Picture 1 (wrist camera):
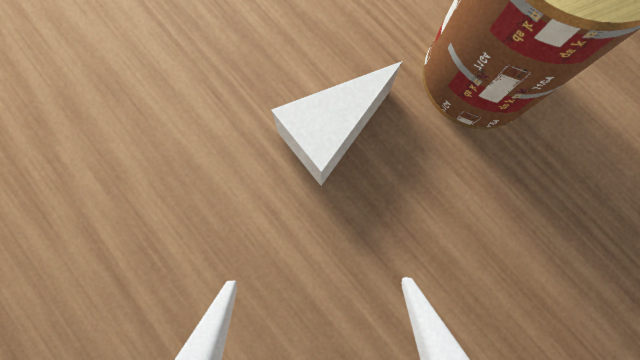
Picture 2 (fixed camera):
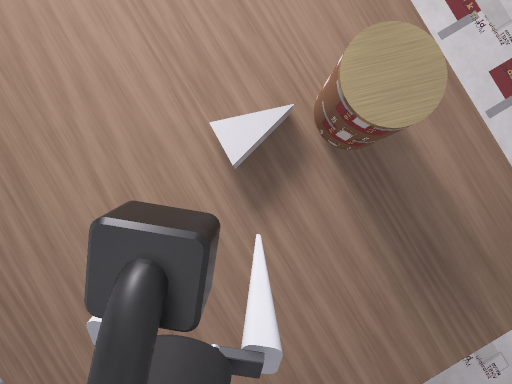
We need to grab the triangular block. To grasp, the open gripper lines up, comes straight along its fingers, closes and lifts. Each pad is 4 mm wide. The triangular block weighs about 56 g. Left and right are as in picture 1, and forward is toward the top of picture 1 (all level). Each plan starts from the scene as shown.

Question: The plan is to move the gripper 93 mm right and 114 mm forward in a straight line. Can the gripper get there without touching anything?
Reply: No

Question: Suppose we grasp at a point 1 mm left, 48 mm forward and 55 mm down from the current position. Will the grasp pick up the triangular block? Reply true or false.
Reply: false

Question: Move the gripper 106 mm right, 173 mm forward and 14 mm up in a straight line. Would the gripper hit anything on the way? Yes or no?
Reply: Yes
